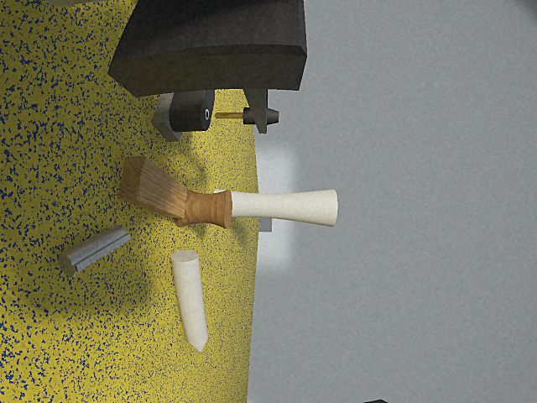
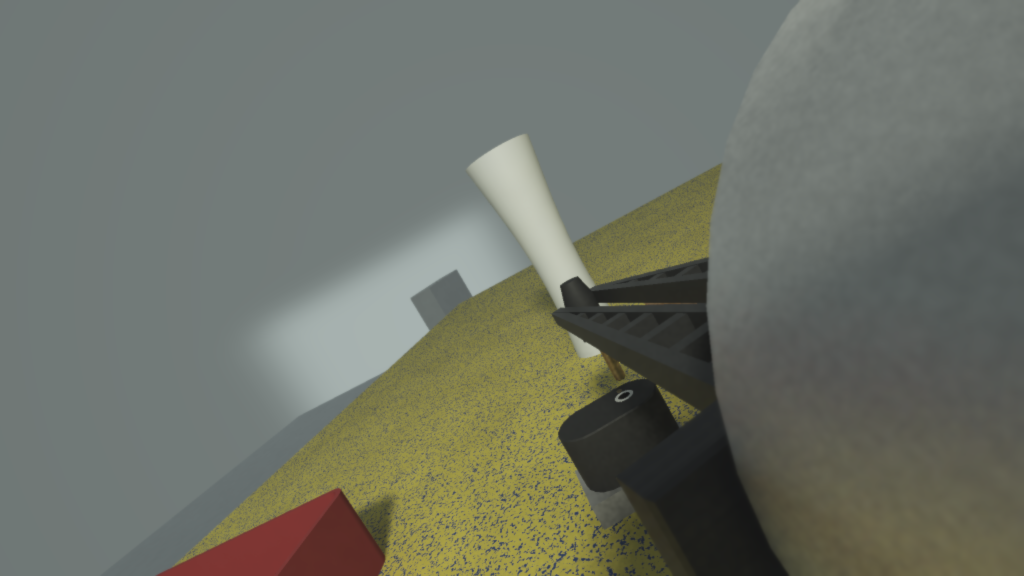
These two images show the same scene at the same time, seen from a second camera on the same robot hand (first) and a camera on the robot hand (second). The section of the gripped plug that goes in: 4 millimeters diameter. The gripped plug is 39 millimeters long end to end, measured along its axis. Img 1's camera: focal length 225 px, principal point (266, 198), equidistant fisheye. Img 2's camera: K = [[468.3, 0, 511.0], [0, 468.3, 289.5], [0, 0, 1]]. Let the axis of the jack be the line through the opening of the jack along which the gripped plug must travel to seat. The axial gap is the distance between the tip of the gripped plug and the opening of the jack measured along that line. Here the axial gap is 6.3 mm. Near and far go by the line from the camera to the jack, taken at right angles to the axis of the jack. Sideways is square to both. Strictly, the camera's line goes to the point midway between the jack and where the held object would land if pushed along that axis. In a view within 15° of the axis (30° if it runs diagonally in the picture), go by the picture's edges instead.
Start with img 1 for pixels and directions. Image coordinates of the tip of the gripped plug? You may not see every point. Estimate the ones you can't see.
(215, 115)
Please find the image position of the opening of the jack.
(206, 114)
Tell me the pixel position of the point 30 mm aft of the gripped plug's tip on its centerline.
(263, 116)
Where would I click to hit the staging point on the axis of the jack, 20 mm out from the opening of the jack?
(237, 113)
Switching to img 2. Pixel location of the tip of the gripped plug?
(621, 378)
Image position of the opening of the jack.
(624, 395)
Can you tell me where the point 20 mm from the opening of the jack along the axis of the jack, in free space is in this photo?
(597, 347)
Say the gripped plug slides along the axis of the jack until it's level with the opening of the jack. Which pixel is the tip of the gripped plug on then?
(629, 393)
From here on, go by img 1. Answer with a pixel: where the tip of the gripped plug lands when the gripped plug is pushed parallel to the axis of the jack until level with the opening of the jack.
(206, 116)
